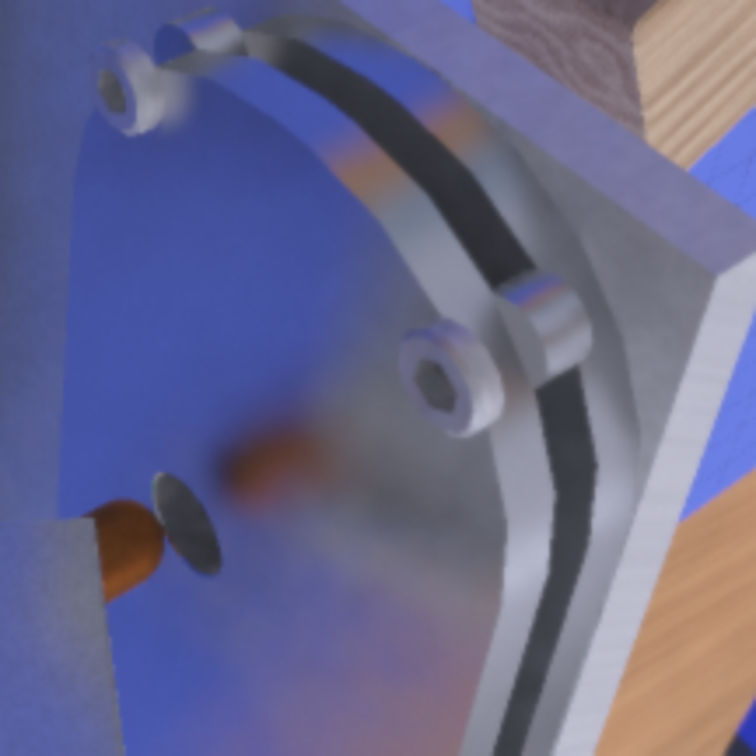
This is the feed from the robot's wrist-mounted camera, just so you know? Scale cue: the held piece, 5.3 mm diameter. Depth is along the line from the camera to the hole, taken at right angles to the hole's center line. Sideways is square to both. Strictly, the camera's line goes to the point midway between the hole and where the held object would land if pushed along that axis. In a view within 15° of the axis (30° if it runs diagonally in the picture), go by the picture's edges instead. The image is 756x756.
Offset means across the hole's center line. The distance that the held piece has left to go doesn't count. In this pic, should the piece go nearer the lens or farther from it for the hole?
Farther
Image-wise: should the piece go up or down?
Down
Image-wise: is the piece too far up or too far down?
Too far up
